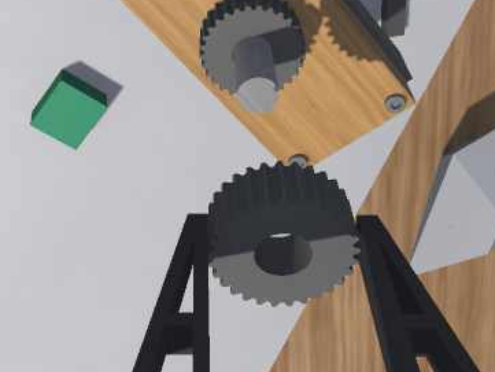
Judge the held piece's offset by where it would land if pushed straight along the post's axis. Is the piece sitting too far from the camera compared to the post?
Yes
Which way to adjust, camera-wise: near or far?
Near.
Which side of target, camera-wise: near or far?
Far.
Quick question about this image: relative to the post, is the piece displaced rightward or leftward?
It's displaced rightward.
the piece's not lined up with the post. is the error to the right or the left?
to the right
